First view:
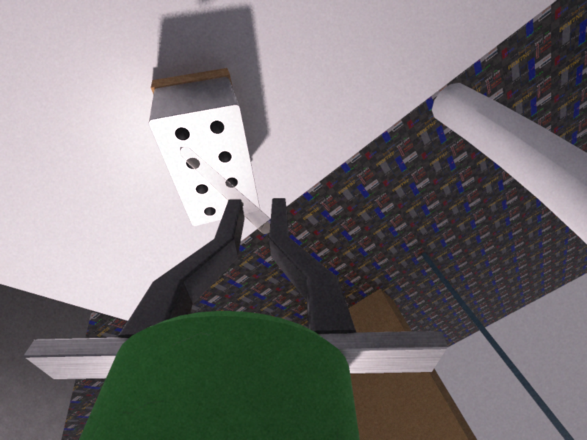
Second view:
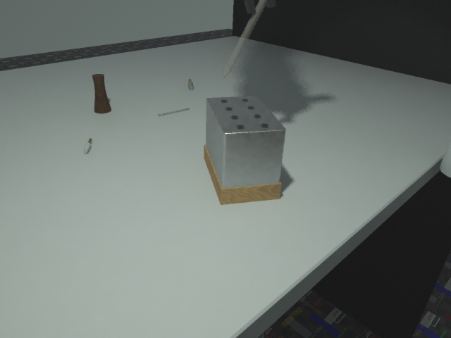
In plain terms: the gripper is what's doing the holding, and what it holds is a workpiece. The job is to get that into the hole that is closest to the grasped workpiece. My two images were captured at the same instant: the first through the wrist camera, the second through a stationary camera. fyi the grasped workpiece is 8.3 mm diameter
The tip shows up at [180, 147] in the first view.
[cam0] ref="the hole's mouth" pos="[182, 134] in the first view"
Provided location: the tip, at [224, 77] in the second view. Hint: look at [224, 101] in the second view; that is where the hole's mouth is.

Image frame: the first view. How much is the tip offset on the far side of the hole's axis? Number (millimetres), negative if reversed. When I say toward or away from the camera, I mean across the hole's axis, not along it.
-3.6
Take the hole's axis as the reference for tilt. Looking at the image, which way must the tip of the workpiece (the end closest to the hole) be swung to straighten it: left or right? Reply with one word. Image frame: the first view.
right
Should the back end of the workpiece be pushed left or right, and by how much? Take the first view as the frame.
Left, 25°
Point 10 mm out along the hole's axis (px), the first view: [182, 140]
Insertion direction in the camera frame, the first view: [-0.27, -0.65, 0.71]
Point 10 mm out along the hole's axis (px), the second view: [224, 93]
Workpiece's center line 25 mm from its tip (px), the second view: [233, 57]
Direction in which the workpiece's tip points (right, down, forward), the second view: [-0.46, 0.78, 0.42]
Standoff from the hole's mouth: 28.7 mm
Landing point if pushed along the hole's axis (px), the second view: [223, 100]
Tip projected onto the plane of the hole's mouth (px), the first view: [180, 129]
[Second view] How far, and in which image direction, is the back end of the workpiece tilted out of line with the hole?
25° to the right
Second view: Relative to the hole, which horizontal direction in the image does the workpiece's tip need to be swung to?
Right
